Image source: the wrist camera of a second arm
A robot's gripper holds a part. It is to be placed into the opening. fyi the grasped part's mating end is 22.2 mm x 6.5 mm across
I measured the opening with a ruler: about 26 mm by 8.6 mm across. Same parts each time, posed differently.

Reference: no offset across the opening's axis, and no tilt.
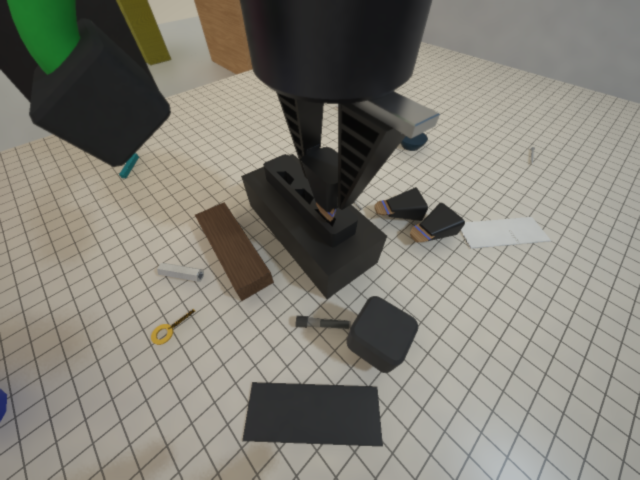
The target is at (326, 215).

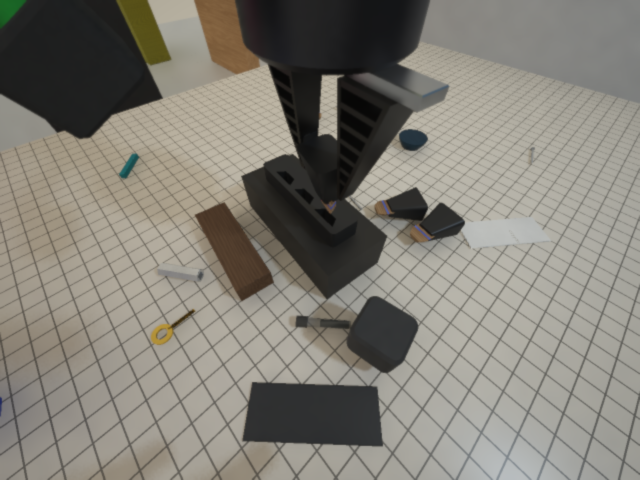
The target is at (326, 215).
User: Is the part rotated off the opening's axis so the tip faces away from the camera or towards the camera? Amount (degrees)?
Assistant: Away, 2 degrees
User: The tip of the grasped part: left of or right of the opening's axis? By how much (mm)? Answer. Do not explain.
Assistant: Right, 1 mm
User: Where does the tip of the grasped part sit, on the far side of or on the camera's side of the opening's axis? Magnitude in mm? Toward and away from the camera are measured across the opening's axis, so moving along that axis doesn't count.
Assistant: Camera's side, 1 mm
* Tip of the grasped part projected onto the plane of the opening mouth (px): (328, 217)
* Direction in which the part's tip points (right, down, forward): [0.08, 0.57, 0.82]

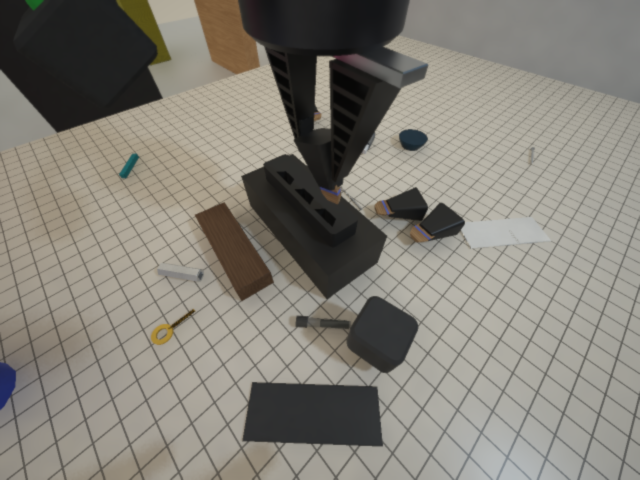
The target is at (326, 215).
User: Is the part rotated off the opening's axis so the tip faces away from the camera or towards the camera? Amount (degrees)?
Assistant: Towards, 15 degrees
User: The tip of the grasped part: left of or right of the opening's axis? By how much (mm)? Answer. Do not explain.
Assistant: Right, 6 mm
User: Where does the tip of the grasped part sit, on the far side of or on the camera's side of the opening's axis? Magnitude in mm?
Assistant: Far side, 4 mm
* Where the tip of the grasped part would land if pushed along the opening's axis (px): (333, 212)
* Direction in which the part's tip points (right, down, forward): [0.23, 0.77, 0.59]

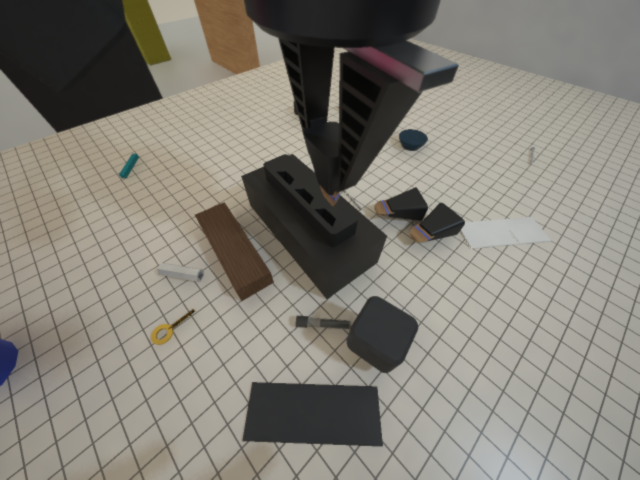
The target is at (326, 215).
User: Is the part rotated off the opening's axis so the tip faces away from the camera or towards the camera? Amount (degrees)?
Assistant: Towards, 1 degree
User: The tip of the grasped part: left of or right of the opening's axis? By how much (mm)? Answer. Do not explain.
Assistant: Right, 3 mm
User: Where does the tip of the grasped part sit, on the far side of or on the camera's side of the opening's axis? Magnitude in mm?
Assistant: Camera's side, 3 mm
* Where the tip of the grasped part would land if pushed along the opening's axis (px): (329, 218)
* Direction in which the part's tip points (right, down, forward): [0.02, 0.61, 0.79]

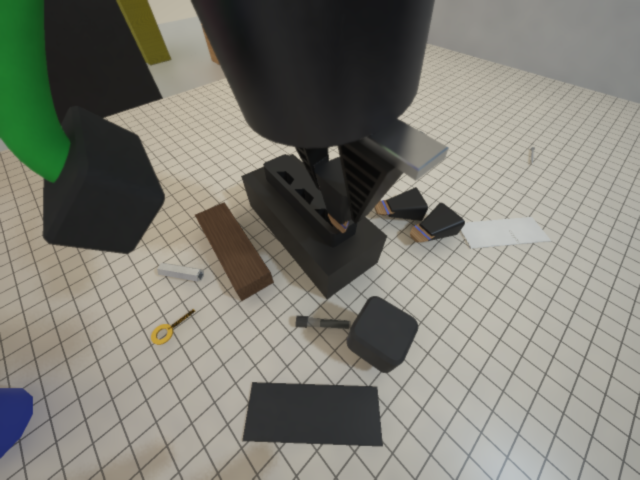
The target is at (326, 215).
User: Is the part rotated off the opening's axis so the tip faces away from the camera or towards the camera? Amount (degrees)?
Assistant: Towards, 1 degree
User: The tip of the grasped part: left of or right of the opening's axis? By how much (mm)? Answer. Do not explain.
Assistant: Right, 11 mm
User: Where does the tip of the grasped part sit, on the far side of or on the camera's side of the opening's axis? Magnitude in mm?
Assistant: Camera's side, 12 mm
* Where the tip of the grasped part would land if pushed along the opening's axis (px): (338, 227)
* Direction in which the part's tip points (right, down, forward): [0.00, 0.61, 0.79]

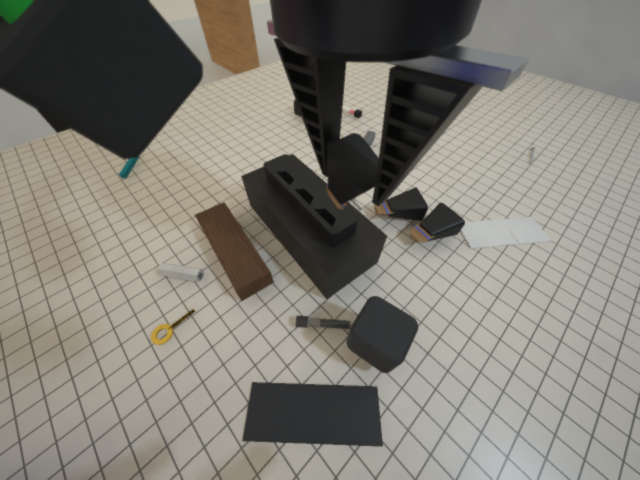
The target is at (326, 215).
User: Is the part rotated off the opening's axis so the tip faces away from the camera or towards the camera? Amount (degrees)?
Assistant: Away, 18 degrees
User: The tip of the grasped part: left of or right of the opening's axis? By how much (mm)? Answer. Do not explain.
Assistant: Right, 6 mm
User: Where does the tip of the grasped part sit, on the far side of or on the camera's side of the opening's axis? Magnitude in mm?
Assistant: Camera's side, 1 mm
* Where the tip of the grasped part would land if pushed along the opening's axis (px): (333, 216)
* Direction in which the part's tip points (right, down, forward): [-0.21, 0.29, 0.93]

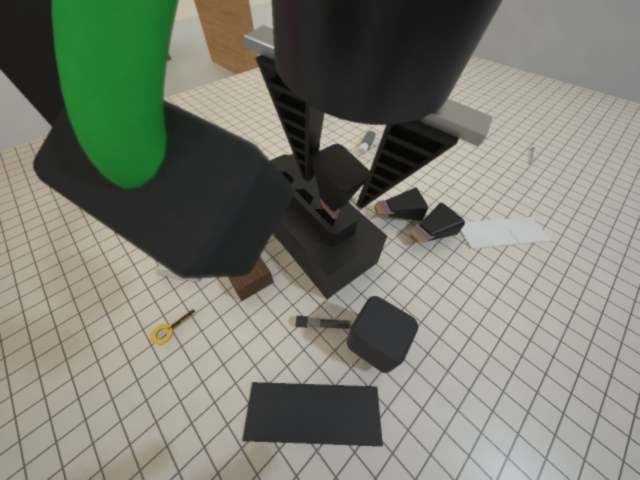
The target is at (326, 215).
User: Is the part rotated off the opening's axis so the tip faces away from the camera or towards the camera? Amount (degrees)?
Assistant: Away, 7 degrees
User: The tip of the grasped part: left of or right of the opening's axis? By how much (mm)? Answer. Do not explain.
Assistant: Right, 3 mm
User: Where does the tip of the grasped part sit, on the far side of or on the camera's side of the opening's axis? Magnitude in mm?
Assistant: Camera's side, 1 mm
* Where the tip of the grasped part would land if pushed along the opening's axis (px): (329, 216)
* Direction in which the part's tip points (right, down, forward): [-0.10, 0.48, 0.87]

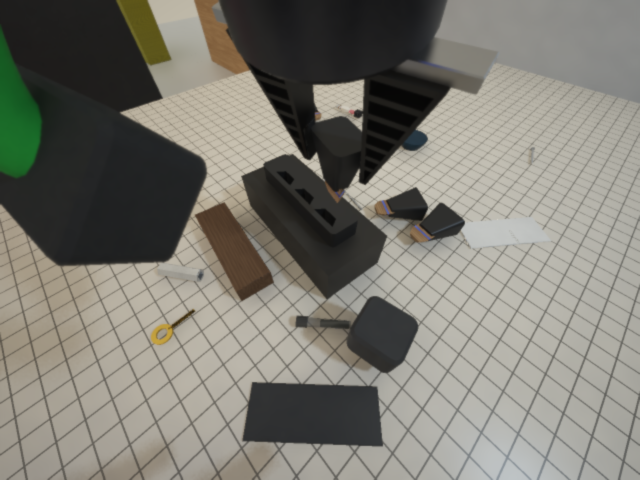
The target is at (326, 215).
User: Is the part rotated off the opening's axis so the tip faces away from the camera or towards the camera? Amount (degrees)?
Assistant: Away, 3 degrees
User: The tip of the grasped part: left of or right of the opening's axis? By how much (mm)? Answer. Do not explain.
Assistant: Right, 6 mm
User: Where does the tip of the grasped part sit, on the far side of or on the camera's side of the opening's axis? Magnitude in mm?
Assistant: Camera's side, 1 mm
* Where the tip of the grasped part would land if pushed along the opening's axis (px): (333, 216)
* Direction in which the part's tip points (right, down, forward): [-0.02, 0.56, 0.83]
